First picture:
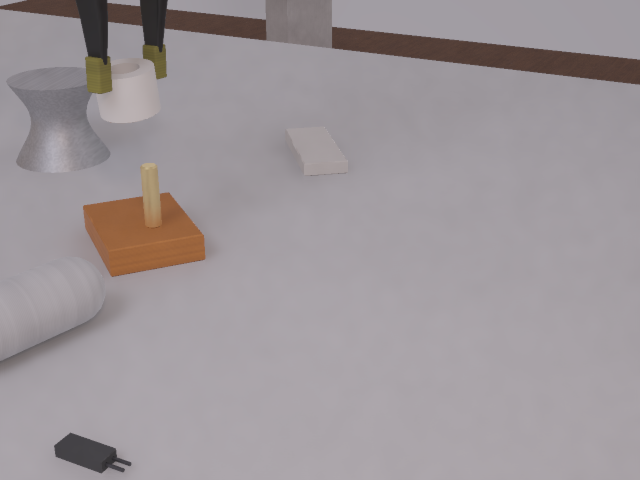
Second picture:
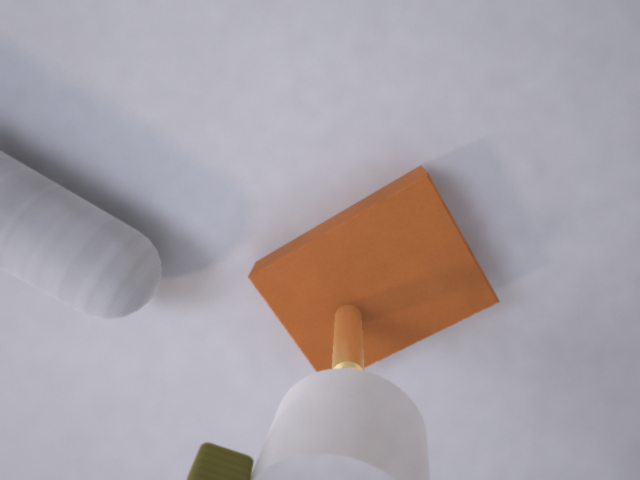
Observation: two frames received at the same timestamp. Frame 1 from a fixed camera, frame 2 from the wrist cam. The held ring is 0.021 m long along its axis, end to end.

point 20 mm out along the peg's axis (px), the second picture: [347, 440]
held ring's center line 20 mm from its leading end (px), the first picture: [123, 69]
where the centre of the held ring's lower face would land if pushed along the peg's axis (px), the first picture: [135, 164]
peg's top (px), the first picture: [148, 165]
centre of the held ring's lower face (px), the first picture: [130, 111]
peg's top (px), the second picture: [347, 377]
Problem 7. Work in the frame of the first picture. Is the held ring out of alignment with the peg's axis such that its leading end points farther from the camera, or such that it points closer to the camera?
farther
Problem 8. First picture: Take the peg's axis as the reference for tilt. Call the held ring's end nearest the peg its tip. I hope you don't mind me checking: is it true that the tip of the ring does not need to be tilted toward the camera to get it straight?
No
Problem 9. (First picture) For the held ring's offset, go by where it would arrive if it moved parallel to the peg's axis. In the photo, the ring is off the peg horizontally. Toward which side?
The left side
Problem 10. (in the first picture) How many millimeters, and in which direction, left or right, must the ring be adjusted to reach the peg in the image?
6 mm, right
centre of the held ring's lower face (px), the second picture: [349, 433]
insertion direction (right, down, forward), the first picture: [0.00, 0.91, 0.41]
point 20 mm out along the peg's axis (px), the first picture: [145, 123]
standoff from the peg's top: 25 mm
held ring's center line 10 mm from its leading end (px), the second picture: [342, 476]
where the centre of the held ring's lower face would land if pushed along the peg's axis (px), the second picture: [349, 354]
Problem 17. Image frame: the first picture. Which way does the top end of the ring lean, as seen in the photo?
Left
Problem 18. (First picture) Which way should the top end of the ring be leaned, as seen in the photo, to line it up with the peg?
Right
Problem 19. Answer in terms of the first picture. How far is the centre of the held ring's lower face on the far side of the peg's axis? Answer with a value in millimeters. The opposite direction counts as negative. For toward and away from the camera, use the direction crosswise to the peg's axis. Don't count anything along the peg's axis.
2
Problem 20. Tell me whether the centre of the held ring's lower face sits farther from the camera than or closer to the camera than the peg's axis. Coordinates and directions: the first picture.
farther
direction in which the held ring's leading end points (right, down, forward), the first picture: [0.06, 0.86, 0.50]
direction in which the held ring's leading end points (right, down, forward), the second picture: [0.17, -0.28, 0.95]
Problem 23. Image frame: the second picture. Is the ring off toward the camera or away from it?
toward
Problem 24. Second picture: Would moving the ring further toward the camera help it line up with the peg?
No
